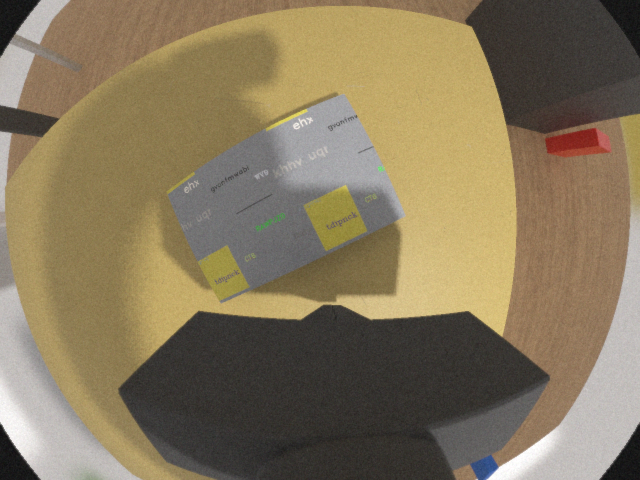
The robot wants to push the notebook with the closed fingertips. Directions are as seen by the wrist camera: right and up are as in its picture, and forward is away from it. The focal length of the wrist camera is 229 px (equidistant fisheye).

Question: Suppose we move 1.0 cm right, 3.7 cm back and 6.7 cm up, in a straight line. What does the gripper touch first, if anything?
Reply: Nothing
